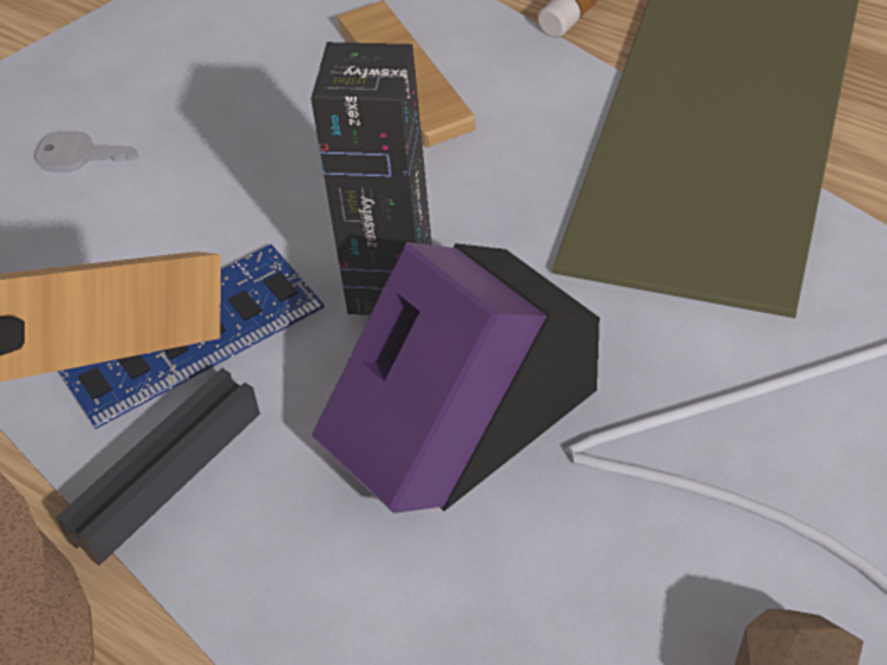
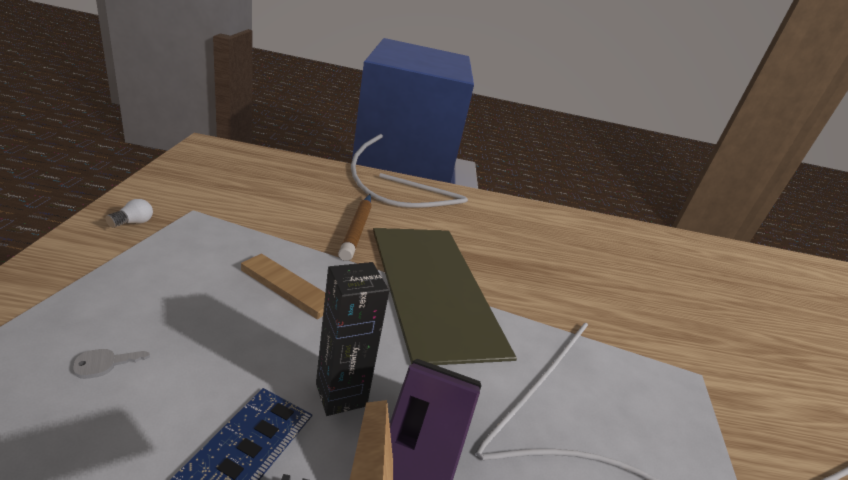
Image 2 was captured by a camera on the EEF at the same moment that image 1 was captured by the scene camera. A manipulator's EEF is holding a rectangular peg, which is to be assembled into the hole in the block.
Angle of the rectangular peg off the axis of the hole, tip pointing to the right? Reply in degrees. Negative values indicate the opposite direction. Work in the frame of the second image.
-8.8
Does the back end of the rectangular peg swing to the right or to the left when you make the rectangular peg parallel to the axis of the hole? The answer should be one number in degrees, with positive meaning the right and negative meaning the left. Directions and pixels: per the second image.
-8.8
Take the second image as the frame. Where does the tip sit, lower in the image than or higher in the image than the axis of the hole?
Higher
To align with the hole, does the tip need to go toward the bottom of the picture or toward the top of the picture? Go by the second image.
Down
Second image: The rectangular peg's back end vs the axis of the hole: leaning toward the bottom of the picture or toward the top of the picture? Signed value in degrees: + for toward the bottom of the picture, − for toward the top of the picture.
6.2
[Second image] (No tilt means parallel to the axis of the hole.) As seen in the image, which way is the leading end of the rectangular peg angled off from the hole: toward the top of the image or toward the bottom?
top
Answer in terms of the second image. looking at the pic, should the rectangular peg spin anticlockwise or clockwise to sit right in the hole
clockwise
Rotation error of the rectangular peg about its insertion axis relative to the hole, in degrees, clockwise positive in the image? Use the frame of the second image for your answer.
-25.1
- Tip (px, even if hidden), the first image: (211, 294)
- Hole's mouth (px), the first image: (390, 337)
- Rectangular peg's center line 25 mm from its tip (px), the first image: (142, 305)
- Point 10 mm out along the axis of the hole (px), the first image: (367, 336)
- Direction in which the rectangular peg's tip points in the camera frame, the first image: [0.50, -0.12, 0.86]
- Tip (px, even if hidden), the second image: (379, 429)
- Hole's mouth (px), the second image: (412, 422)
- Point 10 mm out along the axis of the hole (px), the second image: (409, 426)
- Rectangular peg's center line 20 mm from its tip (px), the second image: (377, 448)
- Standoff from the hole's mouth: 67.3 mm
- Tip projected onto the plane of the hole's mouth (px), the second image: (403, 403)
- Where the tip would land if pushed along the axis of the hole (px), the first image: (384, 303)
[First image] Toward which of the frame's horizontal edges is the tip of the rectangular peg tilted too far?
Toward the top edge
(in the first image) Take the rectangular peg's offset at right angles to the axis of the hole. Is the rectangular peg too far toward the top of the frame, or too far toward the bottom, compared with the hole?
Too far toward the top
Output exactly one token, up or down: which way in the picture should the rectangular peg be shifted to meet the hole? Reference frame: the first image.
down
